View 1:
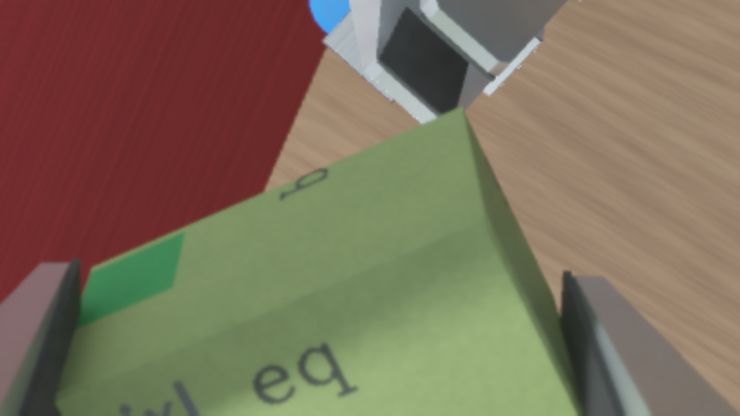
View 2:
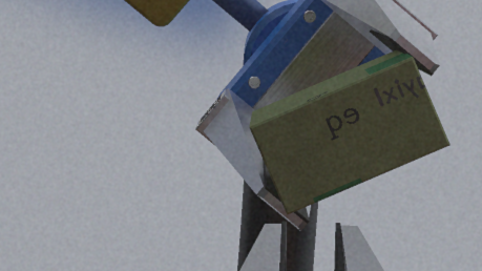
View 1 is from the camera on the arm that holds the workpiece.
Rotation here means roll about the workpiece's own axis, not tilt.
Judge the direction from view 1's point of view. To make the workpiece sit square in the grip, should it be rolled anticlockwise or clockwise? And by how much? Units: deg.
Clockwise, 26.7 degrees
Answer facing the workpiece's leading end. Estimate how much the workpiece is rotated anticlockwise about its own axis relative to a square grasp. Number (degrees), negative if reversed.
-26.7
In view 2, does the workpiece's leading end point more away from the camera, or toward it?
Toward
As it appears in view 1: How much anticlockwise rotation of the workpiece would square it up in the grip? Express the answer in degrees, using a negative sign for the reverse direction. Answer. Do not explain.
-26.7
